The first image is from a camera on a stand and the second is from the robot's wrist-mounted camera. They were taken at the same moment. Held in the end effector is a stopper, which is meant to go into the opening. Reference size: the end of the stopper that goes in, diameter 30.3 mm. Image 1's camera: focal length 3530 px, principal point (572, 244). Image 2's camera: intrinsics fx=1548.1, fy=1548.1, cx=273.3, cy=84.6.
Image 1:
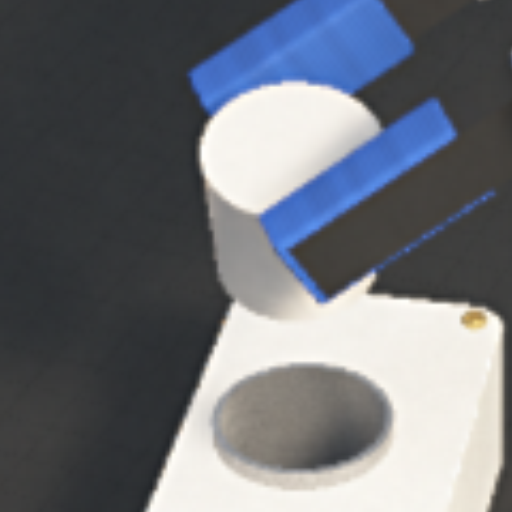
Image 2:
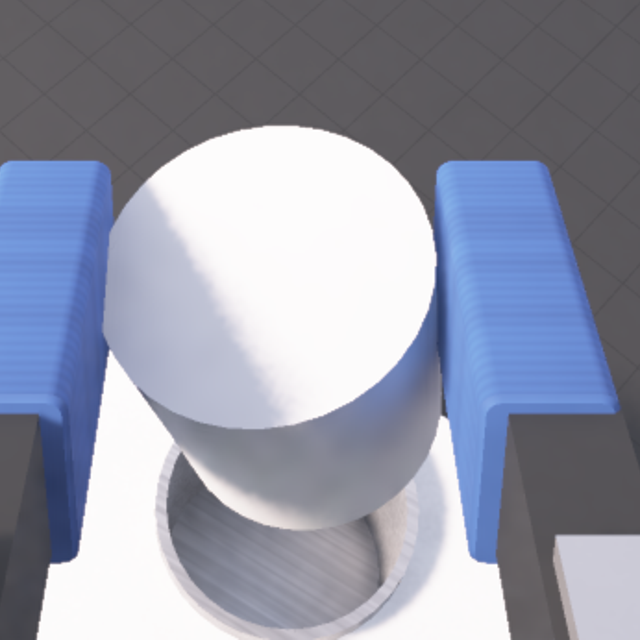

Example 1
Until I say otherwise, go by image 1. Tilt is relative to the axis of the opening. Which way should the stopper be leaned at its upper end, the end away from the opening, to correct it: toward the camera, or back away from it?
Back away from it
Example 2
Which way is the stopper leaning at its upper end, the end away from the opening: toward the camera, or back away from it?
Toward the camera
